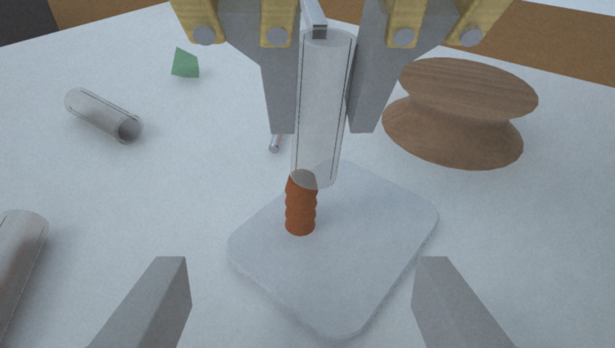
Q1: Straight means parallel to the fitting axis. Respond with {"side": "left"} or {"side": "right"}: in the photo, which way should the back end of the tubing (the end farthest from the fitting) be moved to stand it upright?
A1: {"side": "left"}
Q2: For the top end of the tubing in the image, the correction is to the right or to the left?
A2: left
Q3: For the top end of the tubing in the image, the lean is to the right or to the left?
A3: right
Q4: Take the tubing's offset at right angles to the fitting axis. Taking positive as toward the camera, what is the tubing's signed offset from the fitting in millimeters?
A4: +1.4 mm
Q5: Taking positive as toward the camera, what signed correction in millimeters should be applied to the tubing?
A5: -1.4 mm
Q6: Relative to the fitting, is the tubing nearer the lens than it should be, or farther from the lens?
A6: Nearer
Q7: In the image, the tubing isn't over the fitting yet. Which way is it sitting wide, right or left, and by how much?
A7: Right, 4.0 mm
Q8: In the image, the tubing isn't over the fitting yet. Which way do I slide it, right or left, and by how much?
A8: Left, 4.0 mm
